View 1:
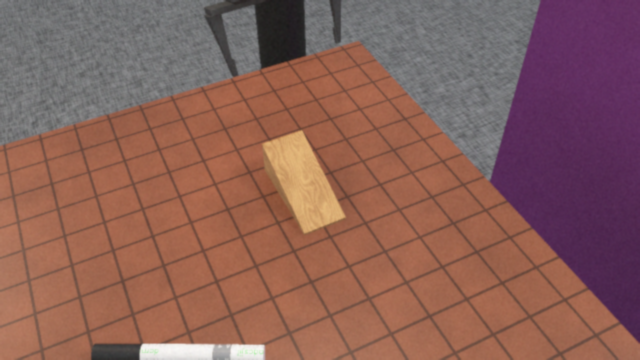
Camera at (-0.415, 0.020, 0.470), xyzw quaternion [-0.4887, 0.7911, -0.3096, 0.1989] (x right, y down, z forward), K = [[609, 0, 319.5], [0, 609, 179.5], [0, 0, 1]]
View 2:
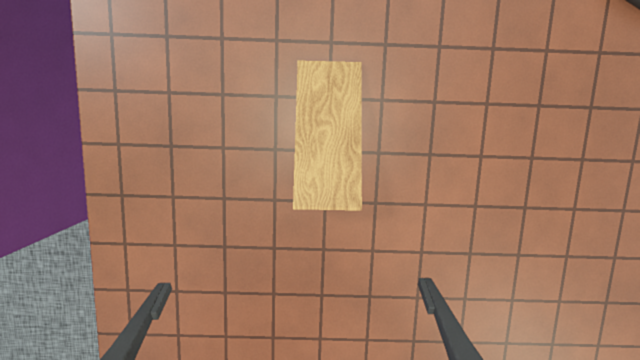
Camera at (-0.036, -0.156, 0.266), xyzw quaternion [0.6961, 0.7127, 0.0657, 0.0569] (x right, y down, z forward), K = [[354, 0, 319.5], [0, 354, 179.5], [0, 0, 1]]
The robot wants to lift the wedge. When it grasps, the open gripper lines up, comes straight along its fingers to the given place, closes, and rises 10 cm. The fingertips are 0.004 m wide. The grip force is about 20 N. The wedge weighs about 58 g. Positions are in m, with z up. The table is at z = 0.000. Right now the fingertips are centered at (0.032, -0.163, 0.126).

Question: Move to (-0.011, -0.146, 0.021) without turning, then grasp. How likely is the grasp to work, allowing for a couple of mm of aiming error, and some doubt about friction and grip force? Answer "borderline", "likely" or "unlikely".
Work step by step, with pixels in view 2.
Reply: Open fingertips: (254, 156) and (404, 154)
Their height above the table: 0.021 m
Way in: clear.
The fingers overlap it by 0.009 m from their tips.
Width at the pads: 0.044 m
Once gripped, the pads press on it head-on.
Weight: about 58 g
Center of mass: (327, 152)
The pads can hold that.
Answer: likely

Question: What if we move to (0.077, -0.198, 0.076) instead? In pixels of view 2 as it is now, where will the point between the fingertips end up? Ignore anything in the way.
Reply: (239, 313)

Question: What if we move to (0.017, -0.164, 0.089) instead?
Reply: (297, 222)
